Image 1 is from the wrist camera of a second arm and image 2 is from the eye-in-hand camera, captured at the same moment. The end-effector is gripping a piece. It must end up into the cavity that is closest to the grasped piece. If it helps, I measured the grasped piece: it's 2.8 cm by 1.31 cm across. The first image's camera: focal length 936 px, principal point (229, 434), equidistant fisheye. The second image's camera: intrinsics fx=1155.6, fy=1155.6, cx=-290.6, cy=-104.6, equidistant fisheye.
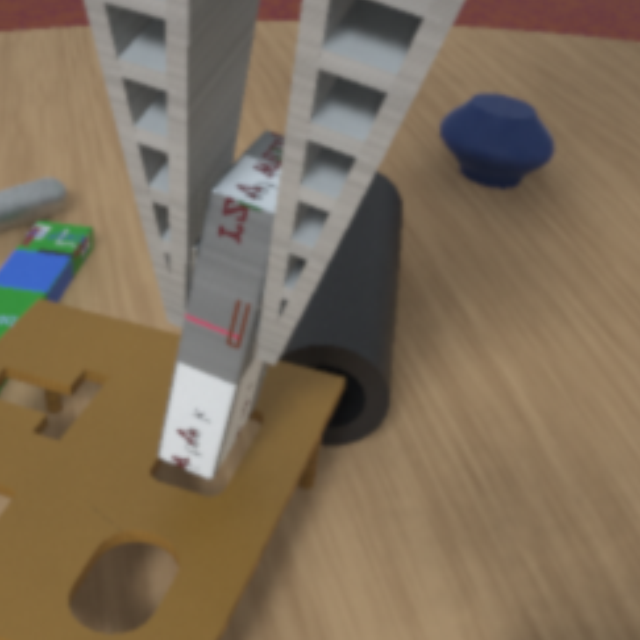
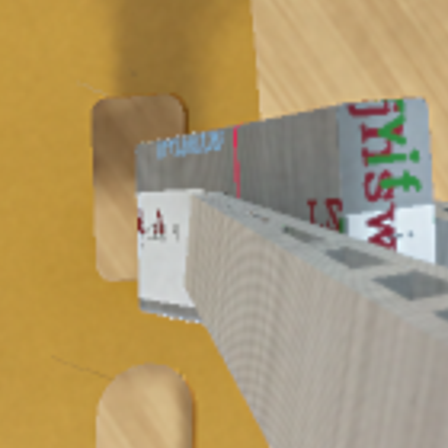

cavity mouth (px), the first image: (209, 443)
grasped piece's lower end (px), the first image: (209, 427)
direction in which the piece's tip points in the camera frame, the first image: [-0.18, 0.68, 0.70]
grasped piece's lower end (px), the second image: (173, 225)
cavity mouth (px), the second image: (143, 186)
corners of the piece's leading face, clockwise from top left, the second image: (134, 143), (205, 139), (210, 305), (138, 312)
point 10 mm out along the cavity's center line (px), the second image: (155, 184)
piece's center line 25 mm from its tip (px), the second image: (238, 225)
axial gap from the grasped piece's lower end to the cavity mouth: 11.5 mm
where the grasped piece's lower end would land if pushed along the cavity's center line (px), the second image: (158, 225)
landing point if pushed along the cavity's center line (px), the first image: (207, 465)
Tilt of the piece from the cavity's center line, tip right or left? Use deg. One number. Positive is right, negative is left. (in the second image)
-9.3
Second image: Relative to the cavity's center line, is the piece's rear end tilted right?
yes
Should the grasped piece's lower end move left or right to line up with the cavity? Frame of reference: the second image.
left
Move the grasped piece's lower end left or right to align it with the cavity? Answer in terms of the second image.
left
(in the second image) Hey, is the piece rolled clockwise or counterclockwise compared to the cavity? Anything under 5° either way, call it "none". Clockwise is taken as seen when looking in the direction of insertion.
none
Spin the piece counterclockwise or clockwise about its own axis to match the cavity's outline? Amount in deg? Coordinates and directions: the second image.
0.0°
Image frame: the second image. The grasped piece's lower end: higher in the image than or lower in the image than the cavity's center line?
lower
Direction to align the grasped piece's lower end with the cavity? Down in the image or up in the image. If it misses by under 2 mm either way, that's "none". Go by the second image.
up
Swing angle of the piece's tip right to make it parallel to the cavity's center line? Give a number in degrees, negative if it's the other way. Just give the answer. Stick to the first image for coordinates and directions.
8.2
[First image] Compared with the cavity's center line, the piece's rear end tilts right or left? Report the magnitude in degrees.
8.2° right
